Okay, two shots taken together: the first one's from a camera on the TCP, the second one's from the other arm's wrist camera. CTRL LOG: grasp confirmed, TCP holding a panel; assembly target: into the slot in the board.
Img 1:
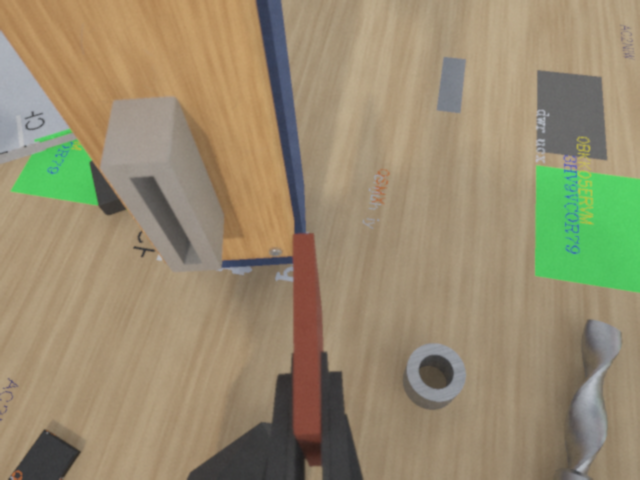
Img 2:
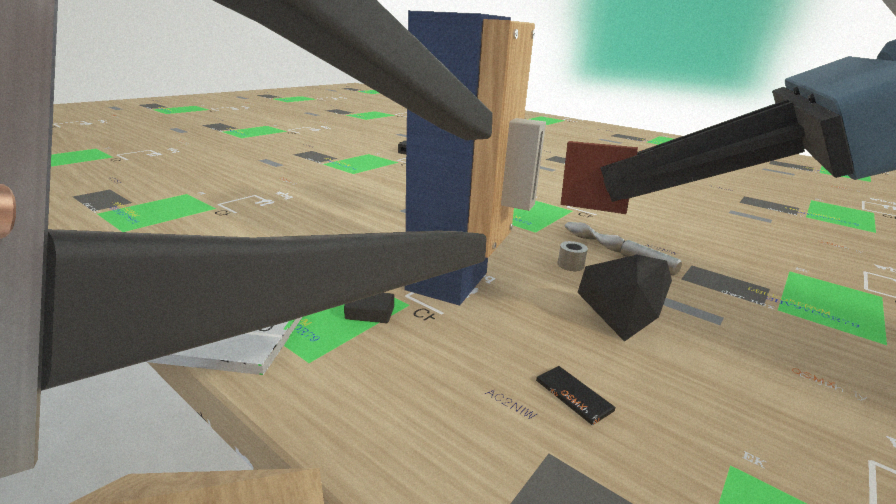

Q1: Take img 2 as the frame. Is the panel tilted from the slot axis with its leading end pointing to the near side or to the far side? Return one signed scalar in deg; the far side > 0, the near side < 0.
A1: 1

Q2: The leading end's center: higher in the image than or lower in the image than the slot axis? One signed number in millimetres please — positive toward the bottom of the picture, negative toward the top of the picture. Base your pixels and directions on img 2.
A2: 1.1

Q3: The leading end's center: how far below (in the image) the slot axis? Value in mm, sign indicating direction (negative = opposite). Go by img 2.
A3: 1.1

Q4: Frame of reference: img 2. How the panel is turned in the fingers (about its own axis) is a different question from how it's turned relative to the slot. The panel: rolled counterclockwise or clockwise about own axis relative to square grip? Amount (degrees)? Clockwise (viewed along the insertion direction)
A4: 0°

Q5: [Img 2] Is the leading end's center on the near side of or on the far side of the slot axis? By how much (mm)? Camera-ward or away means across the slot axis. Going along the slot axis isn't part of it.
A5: far side, 30.8 mm

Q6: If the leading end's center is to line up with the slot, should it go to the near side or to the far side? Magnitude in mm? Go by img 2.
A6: near side, 30.8 mm

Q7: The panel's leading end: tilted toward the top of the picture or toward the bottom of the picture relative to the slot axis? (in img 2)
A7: down
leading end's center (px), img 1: (309, 276)
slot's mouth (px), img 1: (171, 226)
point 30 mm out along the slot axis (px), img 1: (156, 362)
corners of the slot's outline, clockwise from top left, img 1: (128, 177), (153, 175), (202, 263), (184, 264)
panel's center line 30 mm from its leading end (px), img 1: (312, 414)
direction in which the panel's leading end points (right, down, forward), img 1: [-0.03, -0.85, 0.52]
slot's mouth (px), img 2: (537, 167)
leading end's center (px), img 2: (564, 173)
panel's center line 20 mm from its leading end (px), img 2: (600, 177)
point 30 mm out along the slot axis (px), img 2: (595, 176)
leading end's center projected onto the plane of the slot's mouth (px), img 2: (547, 170)
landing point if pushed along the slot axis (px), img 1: (307, 238)
